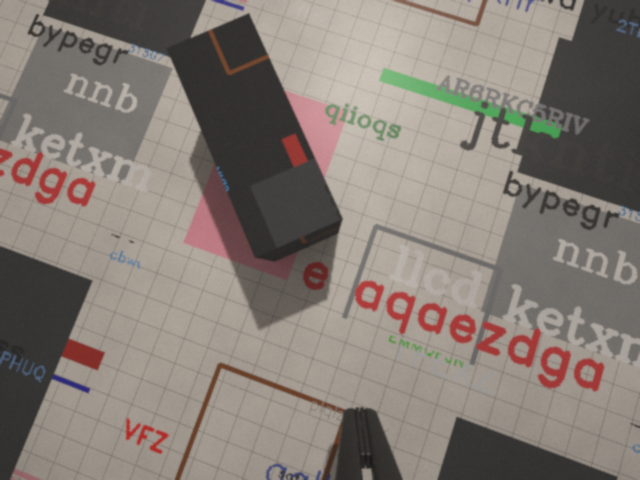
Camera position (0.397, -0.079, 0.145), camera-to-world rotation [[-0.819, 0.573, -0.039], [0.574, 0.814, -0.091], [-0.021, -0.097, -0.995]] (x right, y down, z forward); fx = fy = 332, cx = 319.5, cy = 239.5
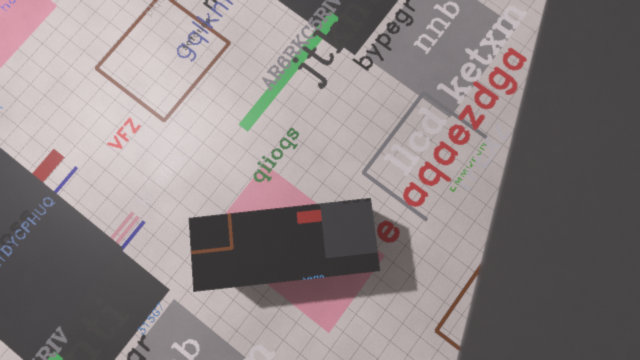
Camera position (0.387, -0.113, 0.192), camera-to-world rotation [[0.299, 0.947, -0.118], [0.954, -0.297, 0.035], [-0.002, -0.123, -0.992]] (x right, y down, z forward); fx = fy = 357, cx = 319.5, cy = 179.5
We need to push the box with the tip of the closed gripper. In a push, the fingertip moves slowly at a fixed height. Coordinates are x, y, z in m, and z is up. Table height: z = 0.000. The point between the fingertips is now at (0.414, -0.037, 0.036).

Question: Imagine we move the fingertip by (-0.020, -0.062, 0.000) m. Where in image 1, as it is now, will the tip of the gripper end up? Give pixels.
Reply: (299, 217)

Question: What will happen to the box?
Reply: It slides along with almost no turn.
